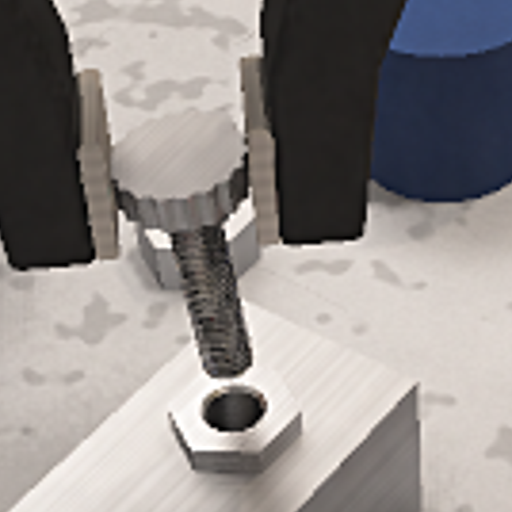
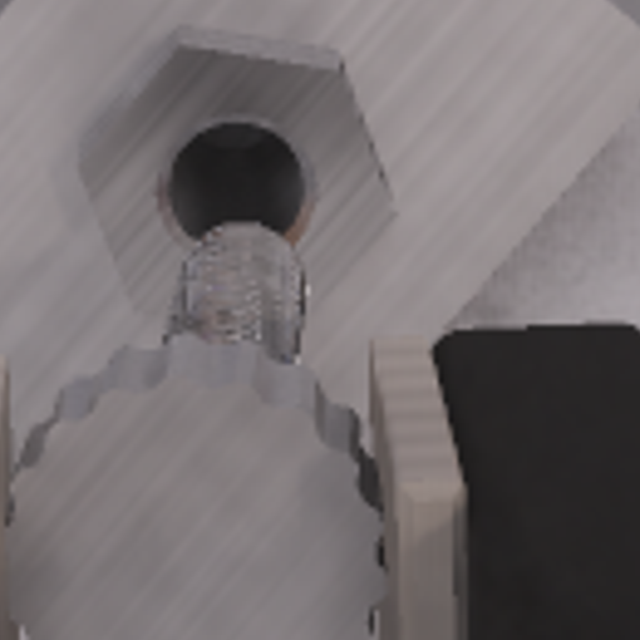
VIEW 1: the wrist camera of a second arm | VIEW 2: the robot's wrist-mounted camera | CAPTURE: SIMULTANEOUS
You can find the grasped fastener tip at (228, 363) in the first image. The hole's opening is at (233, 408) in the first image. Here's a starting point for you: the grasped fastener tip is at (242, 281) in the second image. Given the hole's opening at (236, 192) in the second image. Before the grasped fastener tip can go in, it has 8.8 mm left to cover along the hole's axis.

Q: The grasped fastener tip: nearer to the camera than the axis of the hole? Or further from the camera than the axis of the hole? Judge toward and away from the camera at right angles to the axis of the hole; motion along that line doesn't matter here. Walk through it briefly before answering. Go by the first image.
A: The first image: tip at (228, 363), hole at (233, 408)
The second image: tip at (242, 281), hole at (236, 192)
Let g be the gap along the axis, d the offset away from the first image's camera, and s the offset to the right in the first image
s ≈ 0.1 mm
In the first image it looks 5.1 mm out along the axis: 0.7 g + 0.71 d = 5.1
In the second image it looks 4.1 mm out along the axis: 0.31 g - 0.95 d - 0.03 s = 4.1
Solving: g = 8.8 mm, d = -1.5 mm
Answer: nearer
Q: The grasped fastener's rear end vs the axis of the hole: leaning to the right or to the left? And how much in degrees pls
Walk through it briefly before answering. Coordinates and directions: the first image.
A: Tip at (228, 363)
20 mm back along its center line: (195, 228)
If it were straight, that would be at (210, 227)
The difference has a component of 14.6 px to the left
At about 9.58 px/mm, that's 14.6 / 9.58 = 1.5 mm
Its rear end leans asin(1.5 / 20) = 4° that way, so its tip points to the right
Answer: left, 4°
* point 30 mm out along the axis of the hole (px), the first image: (206, 209)
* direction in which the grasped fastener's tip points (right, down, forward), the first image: [0.10, 0.67, 0.73]
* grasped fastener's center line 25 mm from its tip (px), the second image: (201, 507)
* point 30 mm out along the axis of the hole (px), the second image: (245, 432)
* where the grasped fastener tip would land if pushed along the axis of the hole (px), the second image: (240, 220)
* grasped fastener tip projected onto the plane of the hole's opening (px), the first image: (235, 416)
